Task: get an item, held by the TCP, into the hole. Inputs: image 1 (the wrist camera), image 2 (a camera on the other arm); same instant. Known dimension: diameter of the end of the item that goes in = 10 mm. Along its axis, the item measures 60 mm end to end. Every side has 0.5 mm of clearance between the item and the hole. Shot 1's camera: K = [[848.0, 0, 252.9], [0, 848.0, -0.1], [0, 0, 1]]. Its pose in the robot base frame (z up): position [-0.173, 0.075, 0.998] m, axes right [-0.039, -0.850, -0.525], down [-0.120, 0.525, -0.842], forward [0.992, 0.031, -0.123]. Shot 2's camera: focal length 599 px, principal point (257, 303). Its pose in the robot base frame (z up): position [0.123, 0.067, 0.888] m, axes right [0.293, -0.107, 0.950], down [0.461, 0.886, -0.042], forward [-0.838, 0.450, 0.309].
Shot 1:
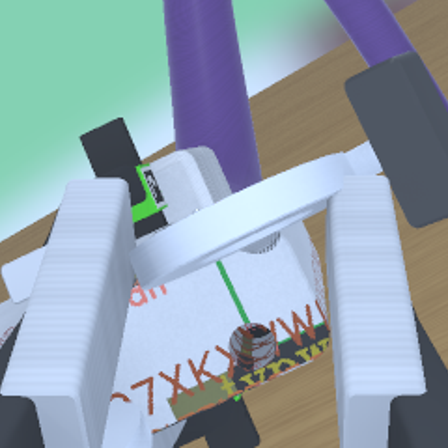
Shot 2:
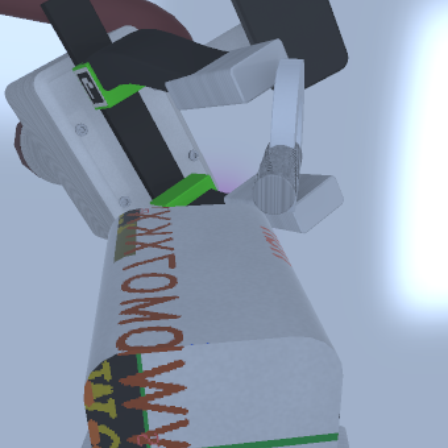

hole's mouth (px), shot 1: (252, 346)
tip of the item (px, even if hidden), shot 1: (258, 230)
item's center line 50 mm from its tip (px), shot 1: (242, 218)
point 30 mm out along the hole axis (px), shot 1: (247, 410)
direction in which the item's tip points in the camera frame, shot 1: [0.06, 0.30, 0.95]
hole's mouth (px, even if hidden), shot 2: (158, 288)
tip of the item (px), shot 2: (273, 195)
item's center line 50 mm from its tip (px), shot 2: (291, 125)
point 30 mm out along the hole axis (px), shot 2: (156, 236)
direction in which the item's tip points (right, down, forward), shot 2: [-0.13, 0.56, -0.82]
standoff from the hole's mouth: 13.2 mm
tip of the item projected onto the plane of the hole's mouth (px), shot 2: (285, 215)
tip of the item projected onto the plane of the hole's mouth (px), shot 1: (260, 214)
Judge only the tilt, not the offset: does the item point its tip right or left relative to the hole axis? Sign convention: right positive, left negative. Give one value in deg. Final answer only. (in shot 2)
-17
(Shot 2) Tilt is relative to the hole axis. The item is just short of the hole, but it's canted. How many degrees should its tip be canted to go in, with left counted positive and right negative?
-17°
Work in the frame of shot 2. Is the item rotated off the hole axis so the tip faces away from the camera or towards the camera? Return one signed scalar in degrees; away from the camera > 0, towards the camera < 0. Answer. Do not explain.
3
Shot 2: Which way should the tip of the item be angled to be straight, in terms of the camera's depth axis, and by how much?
Toward the camera, 3°
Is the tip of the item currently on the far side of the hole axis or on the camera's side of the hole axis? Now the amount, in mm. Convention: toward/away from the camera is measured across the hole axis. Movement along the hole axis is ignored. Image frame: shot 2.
camera's side, 8.5 mm
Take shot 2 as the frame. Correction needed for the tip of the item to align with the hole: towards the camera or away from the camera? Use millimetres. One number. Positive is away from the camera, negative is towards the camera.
8.5
